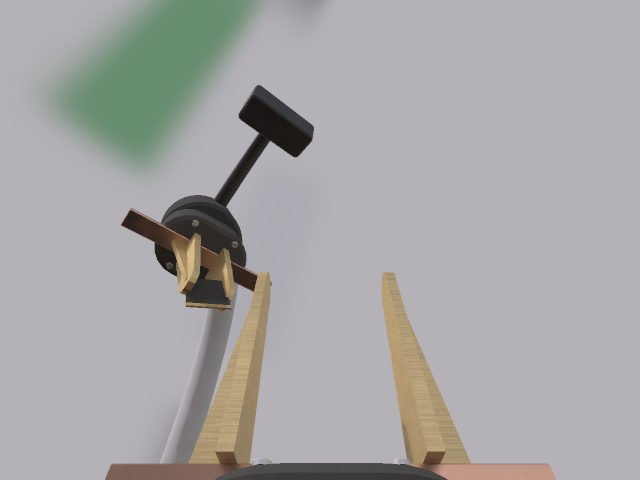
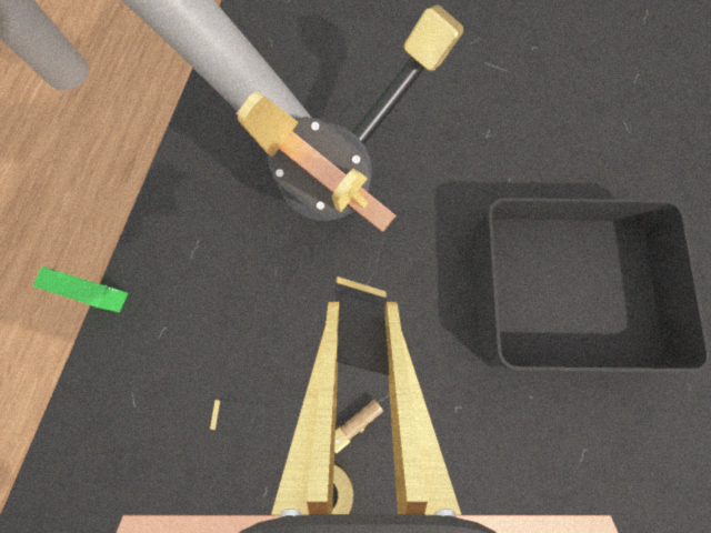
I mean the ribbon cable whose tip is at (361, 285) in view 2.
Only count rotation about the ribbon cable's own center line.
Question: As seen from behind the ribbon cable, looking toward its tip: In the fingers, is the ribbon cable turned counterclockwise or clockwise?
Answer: Clockwise

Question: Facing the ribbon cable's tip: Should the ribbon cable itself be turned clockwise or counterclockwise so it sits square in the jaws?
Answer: Clockwise

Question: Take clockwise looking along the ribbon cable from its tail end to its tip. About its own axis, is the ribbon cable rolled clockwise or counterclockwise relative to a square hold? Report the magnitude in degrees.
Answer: 22 degrees clockwise

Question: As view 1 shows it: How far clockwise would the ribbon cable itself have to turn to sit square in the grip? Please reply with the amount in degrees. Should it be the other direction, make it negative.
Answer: 22
